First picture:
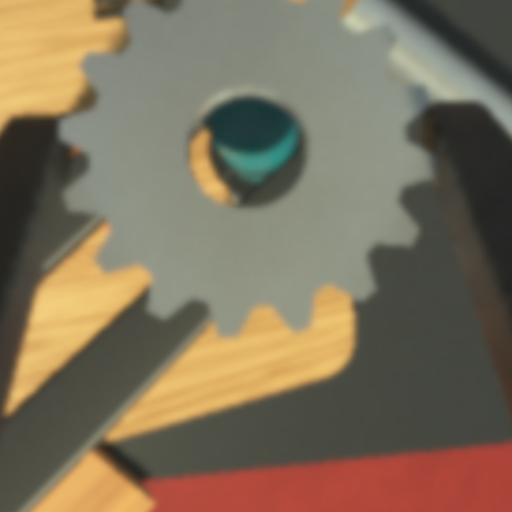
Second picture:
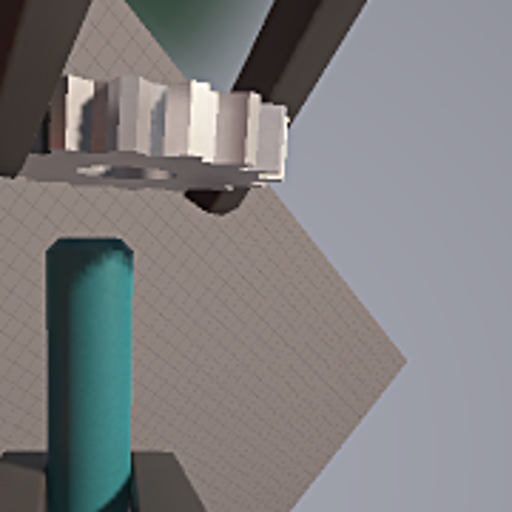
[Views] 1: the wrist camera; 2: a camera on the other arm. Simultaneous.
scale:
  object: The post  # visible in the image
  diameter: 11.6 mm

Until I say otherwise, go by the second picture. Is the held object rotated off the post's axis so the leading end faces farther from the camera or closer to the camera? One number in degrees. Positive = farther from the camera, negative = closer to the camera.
-1
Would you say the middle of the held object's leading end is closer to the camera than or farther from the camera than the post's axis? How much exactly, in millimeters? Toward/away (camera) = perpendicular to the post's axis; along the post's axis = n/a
3.9 mm closer
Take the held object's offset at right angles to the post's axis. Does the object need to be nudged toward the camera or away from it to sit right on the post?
Away from it
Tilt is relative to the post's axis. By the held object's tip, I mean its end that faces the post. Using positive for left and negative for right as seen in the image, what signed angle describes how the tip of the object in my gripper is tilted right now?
2°
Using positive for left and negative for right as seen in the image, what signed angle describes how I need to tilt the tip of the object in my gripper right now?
-2°
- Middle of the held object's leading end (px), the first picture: [247, 151]
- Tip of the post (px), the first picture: [248, 104]
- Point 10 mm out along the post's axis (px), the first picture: [245, 92]
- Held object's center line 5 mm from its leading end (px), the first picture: [247, 149]
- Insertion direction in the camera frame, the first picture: [0.04, 0.14, 0.99]
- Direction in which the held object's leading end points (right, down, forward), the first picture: [0.01, 0.11, 0.99]
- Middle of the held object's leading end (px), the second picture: [128, 173]
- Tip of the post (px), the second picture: [89, 238]
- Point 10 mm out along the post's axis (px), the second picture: [90, 159]
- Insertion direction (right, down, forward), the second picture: [-0.01, 0.98, 0.18]
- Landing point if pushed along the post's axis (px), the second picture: [127, 237]
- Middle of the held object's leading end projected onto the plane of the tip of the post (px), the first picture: [250, 157]
